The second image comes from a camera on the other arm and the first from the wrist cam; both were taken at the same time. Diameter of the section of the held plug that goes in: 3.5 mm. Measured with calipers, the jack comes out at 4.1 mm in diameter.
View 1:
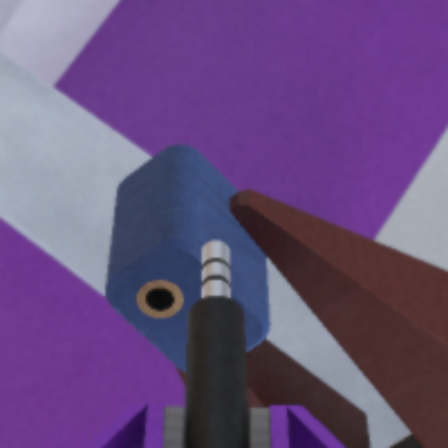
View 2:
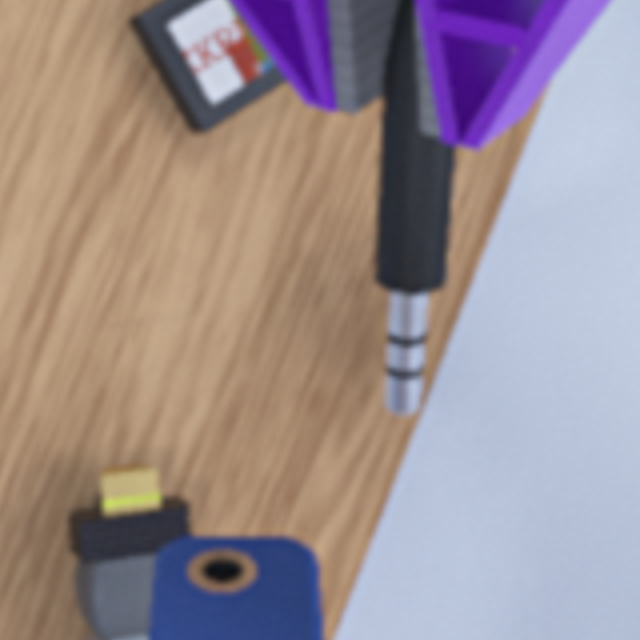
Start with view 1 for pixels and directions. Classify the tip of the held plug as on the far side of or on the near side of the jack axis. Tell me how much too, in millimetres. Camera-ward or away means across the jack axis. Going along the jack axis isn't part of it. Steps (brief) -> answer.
View 1: tip at (215, 249), jack at (159, 299)
View 2: tip at (401, 408), jack at (222, 570)
Let g be the gap along the axis, d the offset away from view 1's camera, and s the offset to the right in view 1
s ≈ 7.2 mm
In view 1 it looks -6.5 mm out along the axis: 0.6 g + 0.8 d - 0.02 s = -6.5
In view 2 it looks 15.4 mm out along the axis: 0.8 g - 0.44 d - 0.41 s = 15.4
Solving: g = 13.1 mm, d = -17.8 mm
=> Near side, 17.8 mm
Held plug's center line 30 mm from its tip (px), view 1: (216, 412)
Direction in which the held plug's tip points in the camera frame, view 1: [0.00, -0.46, 0.89]
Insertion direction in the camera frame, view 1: [0.00, -0.46, 0.89]
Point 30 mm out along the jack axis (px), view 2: (221, 291)
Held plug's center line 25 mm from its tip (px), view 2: (416, 167)
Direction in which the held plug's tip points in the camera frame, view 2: [0.00, 0.88, 0.47]
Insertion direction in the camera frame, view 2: [0.00, 0.88, 0.47]
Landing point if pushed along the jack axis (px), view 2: (395, 520)
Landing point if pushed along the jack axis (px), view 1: (215, 193)
